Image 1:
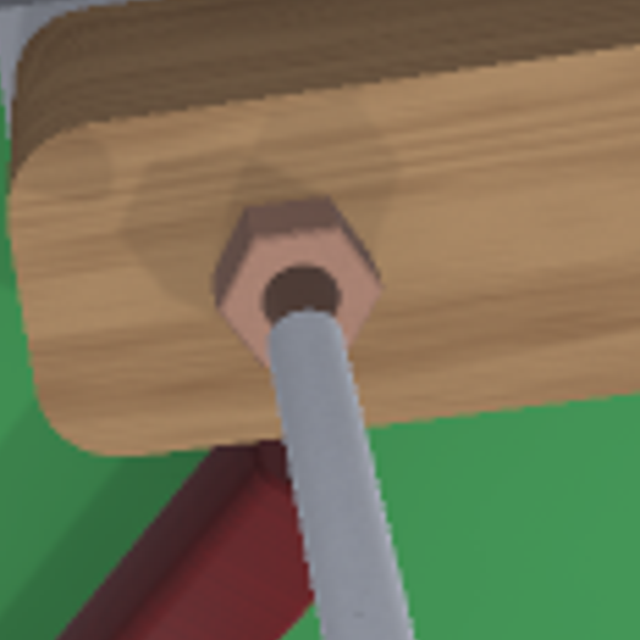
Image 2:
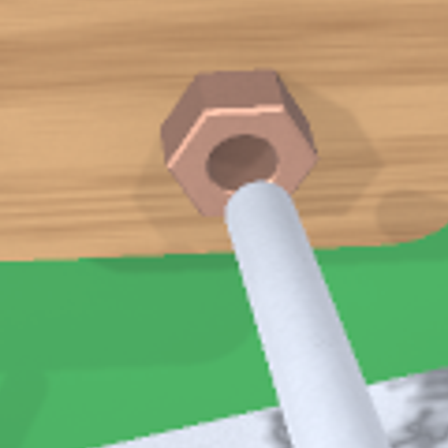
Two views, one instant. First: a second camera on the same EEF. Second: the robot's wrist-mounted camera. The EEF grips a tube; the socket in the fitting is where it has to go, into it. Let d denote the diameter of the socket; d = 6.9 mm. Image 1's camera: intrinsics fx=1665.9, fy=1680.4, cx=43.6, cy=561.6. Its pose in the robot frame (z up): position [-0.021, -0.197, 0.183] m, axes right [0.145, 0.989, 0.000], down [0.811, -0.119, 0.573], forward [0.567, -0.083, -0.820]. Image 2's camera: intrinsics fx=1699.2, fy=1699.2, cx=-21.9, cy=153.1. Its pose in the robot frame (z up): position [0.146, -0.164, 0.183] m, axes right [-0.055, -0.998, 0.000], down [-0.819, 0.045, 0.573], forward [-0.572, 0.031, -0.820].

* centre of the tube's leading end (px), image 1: [304, 339]
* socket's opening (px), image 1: [300, 301]
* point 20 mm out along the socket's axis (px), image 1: [332, 413]
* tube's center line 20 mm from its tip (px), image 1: [340, 511]
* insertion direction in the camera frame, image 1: [0.00, -0.57, 0.82]
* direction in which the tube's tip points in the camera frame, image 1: [-0.04, -0.75, 0.66]
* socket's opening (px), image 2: [242, 165]
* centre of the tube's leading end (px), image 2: [259, 213]
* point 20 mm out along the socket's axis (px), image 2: [271, 296]
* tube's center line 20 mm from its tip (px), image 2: [292, 307]
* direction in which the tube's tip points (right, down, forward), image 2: [0.02, -0.36, 0.93]
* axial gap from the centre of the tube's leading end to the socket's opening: 7.6 mm
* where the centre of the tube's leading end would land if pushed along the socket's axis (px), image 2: [249, 166]
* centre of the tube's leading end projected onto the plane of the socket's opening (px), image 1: [293, 299]

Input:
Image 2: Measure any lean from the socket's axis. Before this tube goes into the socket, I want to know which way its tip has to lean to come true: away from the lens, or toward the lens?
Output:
Toward the lens

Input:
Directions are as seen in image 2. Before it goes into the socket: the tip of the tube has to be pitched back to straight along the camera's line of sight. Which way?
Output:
Toward the lens

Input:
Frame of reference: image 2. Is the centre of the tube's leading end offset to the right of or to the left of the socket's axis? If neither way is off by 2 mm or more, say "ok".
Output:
ok

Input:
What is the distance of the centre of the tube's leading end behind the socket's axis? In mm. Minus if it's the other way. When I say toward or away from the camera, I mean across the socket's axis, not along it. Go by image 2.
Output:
0.4

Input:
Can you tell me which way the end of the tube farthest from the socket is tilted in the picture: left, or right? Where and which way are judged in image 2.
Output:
Right

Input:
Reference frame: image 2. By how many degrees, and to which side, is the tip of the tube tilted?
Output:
3° to the left
